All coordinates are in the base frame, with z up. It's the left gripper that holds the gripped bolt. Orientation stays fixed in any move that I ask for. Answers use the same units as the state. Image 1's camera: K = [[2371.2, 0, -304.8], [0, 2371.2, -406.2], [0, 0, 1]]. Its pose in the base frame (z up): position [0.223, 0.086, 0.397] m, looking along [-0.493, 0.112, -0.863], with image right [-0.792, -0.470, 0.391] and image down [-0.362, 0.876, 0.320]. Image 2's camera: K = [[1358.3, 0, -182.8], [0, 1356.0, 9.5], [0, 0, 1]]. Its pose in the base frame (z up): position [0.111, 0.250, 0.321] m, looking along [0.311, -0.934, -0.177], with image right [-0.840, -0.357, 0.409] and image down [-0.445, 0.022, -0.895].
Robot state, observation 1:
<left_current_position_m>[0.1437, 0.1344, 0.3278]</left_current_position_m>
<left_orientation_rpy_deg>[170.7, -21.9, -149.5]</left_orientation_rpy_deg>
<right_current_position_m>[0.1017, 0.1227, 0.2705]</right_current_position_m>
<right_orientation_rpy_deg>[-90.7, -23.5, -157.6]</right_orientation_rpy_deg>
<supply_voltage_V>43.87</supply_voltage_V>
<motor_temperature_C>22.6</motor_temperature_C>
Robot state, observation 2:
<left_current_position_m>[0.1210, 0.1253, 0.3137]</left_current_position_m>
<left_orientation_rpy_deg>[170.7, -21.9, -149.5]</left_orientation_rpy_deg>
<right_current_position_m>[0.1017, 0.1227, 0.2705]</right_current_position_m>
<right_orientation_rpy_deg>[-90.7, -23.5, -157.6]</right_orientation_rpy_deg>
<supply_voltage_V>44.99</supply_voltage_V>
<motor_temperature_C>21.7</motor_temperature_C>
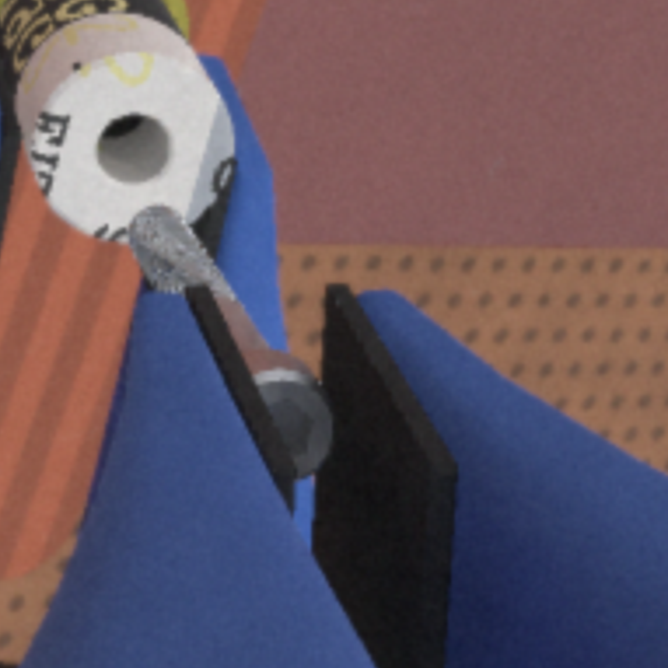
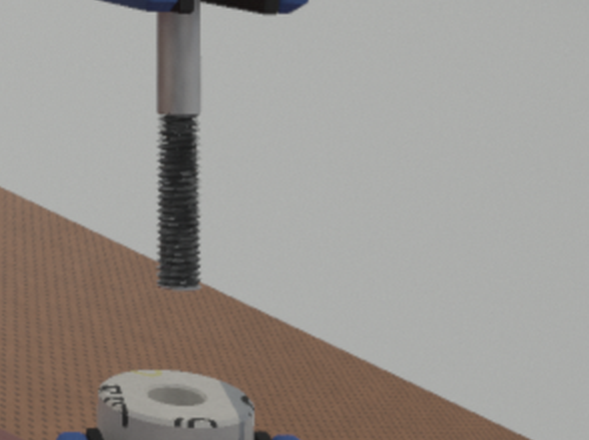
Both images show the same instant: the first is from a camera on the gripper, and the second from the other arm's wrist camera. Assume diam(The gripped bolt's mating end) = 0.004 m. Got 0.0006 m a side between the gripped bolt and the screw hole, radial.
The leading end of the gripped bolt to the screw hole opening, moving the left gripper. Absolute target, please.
[0.1169, 0.1236, 0.3043]
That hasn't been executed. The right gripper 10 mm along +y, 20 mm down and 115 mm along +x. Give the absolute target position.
[0.2167, 0.1327, 0.2505]
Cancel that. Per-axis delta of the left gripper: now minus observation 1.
[-0.0227, -0.0091, -0.0141]
